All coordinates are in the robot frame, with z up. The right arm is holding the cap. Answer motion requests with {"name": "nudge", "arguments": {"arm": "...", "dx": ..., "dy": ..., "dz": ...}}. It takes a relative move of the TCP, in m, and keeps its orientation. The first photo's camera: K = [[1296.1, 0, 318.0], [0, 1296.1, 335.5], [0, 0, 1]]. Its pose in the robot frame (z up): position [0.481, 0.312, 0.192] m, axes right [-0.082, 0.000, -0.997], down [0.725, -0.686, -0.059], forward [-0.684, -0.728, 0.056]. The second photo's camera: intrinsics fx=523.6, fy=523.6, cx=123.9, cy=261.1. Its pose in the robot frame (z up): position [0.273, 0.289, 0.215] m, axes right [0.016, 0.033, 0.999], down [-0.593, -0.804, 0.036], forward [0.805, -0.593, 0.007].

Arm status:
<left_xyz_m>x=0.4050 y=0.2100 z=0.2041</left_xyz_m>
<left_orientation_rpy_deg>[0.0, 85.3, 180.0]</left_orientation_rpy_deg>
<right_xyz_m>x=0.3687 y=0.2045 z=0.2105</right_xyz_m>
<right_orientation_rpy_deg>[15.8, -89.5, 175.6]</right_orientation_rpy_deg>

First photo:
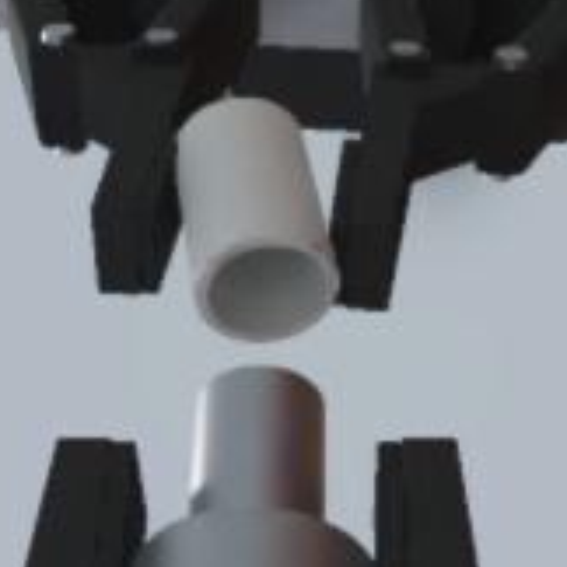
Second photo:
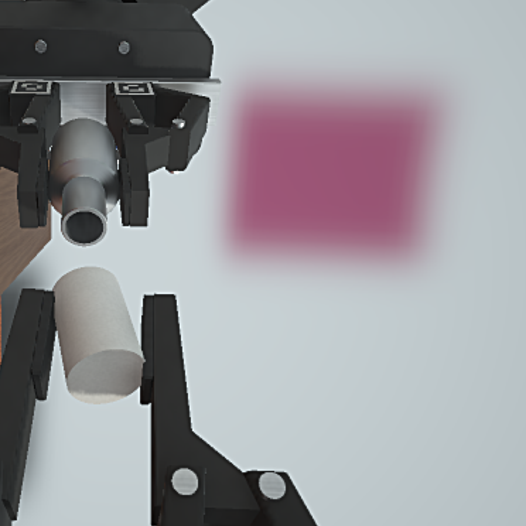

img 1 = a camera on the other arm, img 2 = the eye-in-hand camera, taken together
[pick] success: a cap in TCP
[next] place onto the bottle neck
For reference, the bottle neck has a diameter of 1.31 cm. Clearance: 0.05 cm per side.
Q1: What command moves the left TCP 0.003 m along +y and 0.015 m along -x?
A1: {"name": "nudge", "arguments": {"arm": "left", "dx": -0.0150, "dy": 0.0030, "dz": 0.0000}}
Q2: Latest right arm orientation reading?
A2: [15.8, -89.5, 175.6]
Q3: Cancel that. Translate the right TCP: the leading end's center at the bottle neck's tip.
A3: {"name": "nudge", "arguments": {"arm": "right", "dx": 0.0218, "dy": 0.0053, "dz": -0.0020}}
